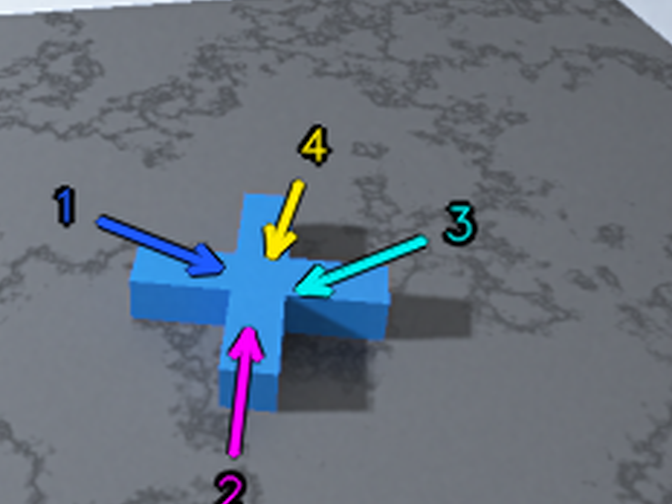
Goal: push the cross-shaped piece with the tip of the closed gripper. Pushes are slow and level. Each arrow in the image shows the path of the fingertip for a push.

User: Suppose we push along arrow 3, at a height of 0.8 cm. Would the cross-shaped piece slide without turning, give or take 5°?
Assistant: No
